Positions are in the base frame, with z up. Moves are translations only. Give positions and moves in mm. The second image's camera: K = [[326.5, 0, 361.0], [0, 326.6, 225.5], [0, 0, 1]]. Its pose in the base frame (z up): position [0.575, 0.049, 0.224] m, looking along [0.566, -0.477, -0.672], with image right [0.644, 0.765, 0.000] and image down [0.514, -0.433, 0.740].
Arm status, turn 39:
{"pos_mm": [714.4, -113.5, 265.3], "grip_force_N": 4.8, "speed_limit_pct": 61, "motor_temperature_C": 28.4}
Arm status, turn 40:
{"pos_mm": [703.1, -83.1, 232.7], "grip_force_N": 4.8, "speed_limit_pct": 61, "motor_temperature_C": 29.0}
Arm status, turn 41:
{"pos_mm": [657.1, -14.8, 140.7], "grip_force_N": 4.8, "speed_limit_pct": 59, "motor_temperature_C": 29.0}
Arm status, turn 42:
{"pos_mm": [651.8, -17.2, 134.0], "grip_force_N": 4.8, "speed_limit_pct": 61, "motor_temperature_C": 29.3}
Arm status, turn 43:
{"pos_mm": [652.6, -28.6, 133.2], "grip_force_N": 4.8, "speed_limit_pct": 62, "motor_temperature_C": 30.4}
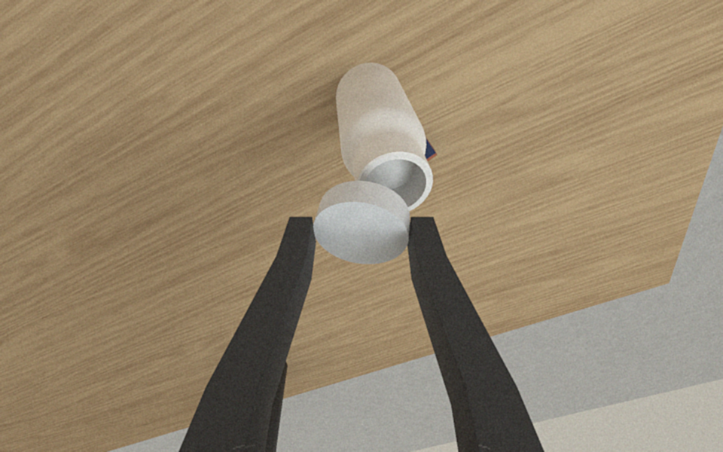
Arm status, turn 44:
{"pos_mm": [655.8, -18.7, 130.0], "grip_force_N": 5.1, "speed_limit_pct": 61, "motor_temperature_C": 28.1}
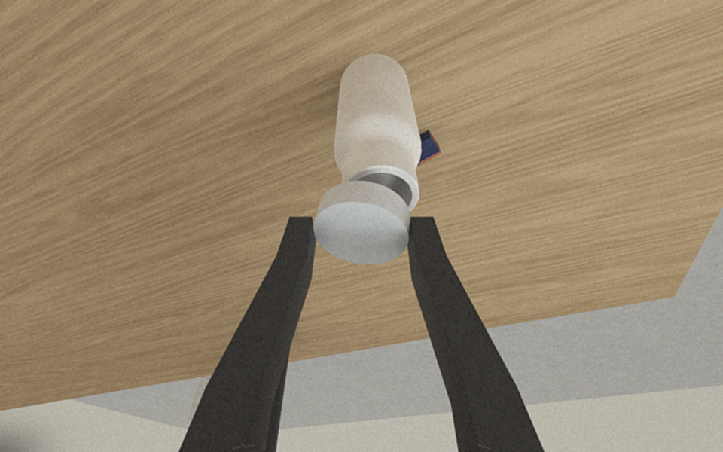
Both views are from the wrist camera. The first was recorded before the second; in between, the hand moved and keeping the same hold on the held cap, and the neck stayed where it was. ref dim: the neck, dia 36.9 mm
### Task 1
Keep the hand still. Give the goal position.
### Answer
[655.8, -18.7, 130.0]
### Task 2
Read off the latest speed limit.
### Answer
61%
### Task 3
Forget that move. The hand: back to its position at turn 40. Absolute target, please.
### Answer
[703.1, -83.1, 232.7]
